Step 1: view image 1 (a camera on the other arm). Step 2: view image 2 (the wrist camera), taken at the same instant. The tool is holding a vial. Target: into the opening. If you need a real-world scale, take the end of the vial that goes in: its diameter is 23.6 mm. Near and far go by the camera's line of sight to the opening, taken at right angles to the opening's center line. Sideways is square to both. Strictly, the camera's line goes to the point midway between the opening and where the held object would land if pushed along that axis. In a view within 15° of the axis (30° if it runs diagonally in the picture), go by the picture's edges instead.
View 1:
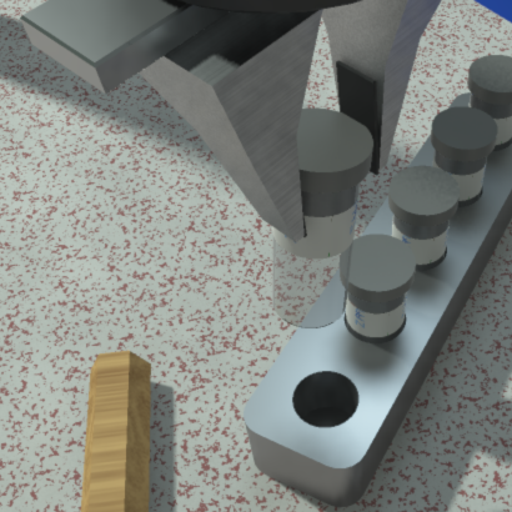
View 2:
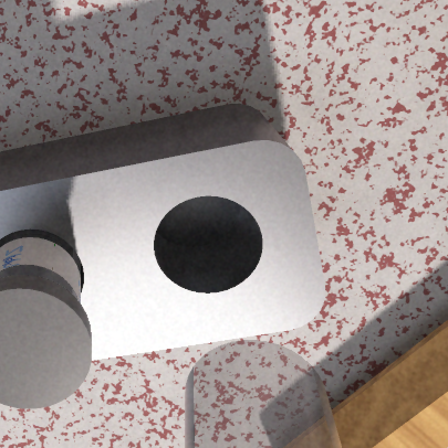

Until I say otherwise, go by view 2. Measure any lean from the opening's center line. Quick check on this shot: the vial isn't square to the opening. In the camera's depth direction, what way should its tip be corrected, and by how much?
Toward the camera, 3°
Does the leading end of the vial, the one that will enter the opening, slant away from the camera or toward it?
away
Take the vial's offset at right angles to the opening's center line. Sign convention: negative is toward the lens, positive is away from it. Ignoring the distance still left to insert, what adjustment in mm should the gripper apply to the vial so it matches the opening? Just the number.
-4.4
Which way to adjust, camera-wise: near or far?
Near.
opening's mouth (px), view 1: (325, 398)
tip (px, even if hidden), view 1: (309, 303)
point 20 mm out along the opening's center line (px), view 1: (324, 369)
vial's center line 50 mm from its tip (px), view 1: (316, 175)
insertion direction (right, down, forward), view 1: [-0.01, 0.56, 0.82]
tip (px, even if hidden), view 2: (254, 397)
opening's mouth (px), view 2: (207, 245)
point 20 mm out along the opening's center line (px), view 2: (221, 283)
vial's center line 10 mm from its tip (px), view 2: (259, 432)
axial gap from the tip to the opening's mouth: 54.2 mm
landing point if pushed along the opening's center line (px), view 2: (207, 263)
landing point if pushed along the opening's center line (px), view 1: (316, 392)
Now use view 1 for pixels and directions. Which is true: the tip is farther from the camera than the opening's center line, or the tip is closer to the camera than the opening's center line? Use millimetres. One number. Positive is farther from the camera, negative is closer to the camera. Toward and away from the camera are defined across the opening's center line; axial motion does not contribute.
3.1
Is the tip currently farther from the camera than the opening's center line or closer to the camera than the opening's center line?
farther
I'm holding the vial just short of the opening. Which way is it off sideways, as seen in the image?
Left.
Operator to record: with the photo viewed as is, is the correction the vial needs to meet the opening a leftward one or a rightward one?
Rightward
